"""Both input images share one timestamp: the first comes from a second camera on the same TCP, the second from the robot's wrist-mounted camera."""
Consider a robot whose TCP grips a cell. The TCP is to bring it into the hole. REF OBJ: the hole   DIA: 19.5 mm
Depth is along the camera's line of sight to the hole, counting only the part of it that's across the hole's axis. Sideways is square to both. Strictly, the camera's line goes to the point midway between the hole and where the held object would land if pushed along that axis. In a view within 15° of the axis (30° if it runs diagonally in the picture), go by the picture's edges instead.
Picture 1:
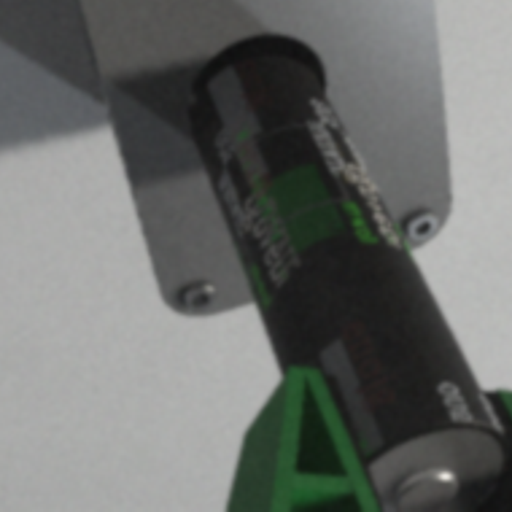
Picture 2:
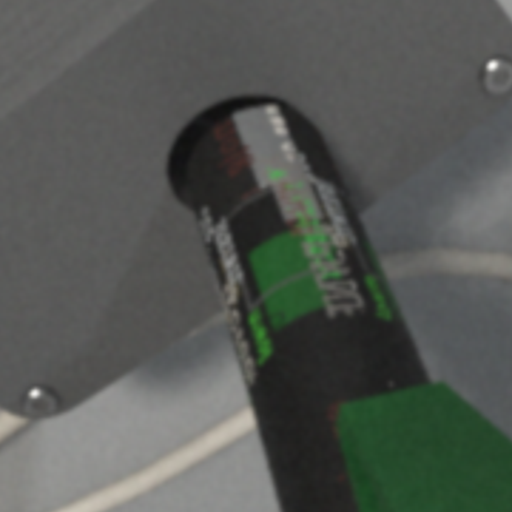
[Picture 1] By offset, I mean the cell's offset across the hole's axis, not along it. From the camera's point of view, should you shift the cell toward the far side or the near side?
The near side
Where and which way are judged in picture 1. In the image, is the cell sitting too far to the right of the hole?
No
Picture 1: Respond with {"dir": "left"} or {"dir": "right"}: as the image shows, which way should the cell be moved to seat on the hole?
{"dir": "right"}
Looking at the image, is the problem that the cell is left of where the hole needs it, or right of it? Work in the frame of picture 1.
It's left of it.
